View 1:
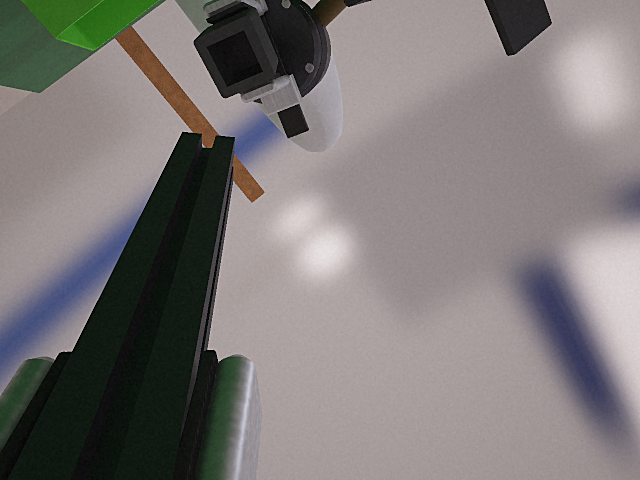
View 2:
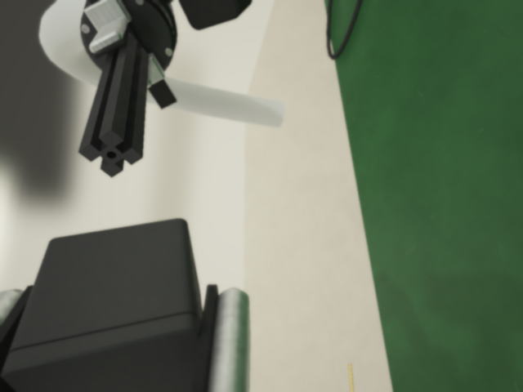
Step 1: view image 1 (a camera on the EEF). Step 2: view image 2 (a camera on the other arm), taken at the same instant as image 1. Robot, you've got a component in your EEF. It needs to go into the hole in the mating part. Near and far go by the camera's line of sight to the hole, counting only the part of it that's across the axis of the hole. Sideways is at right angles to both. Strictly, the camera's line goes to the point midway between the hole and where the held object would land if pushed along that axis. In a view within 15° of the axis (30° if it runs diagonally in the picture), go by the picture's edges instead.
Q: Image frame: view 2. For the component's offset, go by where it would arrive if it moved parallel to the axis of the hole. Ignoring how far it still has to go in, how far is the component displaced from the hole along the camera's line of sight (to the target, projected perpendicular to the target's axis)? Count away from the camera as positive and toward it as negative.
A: +9.5 mm
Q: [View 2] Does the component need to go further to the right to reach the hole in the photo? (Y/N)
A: Y
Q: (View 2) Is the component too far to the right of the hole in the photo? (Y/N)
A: N
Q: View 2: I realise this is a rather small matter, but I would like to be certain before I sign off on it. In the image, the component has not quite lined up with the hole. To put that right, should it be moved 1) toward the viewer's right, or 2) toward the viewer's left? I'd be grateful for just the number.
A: 1
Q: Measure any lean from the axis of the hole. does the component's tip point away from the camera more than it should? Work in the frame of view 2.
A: yes
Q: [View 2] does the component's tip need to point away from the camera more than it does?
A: no
